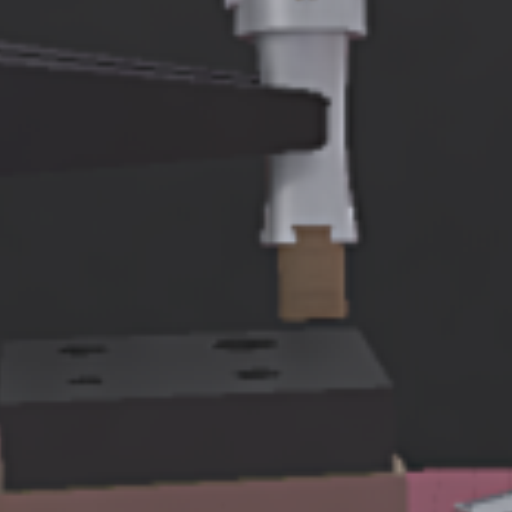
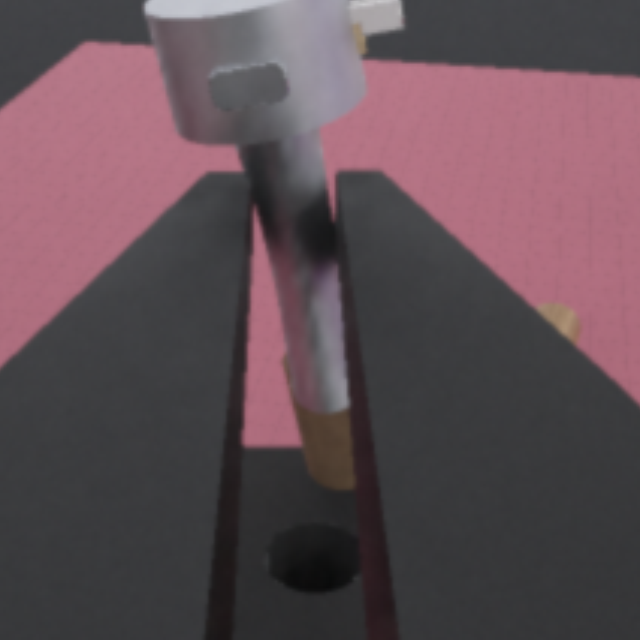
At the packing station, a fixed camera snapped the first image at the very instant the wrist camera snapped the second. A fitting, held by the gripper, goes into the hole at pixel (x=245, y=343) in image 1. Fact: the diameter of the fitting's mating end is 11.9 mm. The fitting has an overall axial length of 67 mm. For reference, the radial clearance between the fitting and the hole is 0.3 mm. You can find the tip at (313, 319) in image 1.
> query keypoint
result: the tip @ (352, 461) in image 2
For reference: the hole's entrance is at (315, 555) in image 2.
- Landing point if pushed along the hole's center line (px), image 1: (314, 345)
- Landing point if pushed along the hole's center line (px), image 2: (351, 492)

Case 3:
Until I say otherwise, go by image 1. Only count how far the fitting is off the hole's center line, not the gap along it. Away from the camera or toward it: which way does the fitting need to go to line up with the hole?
away

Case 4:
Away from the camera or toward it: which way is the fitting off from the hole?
toward
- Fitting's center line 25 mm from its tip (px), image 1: (307, 183)
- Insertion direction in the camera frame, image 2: [0.01, 0.93, 0.36]
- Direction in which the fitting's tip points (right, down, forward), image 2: [0.20, 0.92, 0.34]
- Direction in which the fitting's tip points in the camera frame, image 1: [0.03, 1.00, 0.06]
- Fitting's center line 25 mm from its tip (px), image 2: (315, 301)

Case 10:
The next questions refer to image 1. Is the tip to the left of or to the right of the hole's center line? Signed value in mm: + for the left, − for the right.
-13

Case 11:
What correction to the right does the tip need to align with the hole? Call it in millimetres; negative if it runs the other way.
-13

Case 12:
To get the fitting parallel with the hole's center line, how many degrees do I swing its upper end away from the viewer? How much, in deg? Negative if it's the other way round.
-11

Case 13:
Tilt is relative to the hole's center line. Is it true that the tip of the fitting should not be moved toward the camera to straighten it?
Yes
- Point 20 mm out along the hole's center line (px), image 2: (315, 422)
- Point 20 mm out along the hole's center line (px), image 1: (241, 236)
